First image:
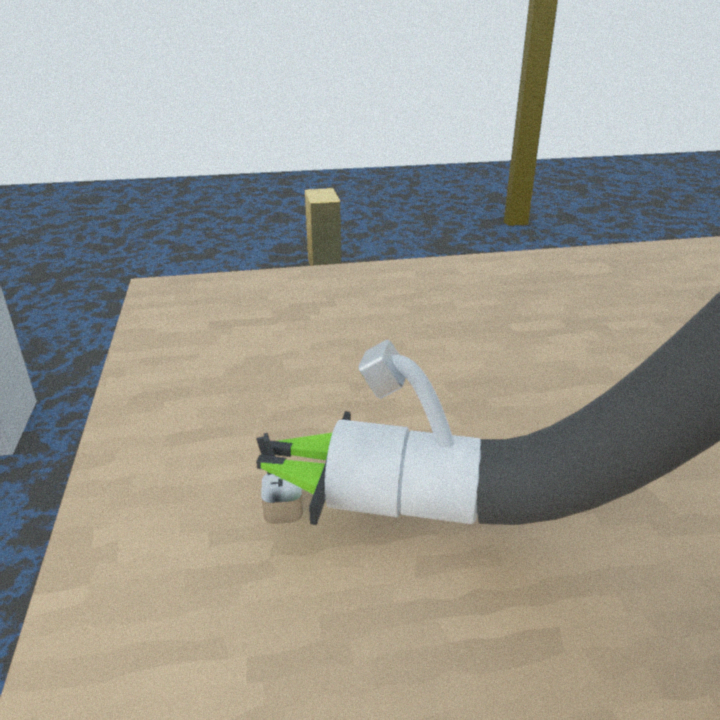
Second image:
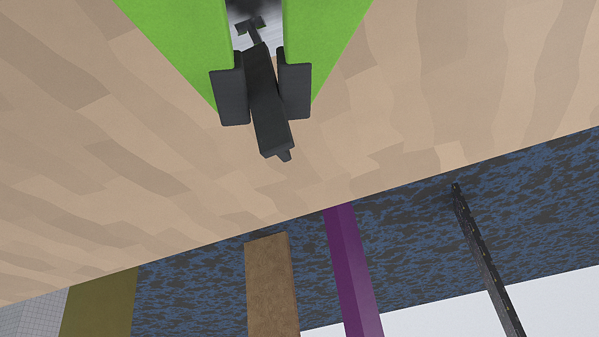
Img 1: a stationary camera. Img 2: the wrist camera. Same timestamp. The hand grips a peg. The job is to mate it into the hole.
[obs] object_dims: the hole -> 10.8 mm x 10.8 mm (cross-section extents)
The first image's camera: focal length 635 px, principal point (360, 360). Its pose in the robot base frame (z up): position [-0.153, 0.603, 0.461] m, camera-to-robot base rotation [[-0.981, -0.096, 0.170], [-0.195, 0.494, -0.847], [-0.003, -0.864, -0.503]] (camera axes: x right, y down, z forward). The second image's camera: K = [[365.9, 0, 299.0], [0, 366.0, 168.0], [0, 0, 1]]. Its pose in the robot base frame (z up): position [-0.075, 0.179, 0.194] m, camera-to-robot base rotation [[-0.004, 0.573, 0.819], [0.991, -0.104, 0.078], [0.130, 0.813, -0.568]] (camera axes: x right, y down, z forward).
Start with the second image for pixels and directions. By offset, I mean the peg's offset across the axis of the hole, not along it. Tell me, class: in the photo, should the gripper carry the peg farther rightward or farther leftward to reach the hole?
It should carry it farther leftward.

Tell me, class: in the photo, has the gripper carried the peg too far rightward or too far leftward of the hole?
It has carried it too far rightward.

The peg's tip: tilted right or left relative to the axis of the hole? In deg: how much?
left, 6°

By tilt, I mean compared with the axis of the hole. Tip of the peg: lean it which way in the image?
Right

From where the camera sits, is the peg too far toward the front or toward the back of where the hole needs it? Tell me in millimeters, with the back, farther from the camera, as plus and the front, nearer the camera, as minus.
+1.9 mm

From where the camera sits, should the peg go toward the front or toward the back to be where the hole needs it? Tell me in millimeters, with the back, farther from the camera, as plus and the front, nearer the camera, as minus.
-1.9 mm

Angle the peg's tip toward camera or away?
away

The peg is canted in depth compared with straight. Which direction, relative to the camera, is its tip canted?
Toward the camera
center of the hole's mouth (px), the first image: (276, 482)
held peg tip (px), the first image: (273, 473)
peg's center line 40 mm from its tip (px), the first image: (263, 441)
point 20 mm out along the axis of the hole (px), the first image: (274, 465)
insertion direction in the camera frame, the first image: [0.00, 0.86, 0.50]
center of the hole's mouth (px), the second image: (252, 33)
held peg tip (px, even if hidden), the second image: (256, 55)
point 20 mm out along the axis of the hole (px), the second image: (256, 66)
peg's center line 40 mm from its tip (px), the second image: (279, 144)
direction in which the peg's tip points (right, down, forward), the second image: [-0.23, -0.86, 0.45]
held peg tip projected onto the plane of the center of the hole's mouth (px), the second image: (255, 37)
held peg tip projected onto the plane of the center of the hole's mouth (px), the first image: (274, 482)

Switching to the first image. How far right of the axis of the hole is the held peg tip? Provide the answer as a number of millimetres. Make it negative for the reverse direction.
-2.1

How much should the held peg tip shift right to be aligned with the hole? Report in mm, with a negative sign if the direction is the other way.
2.1
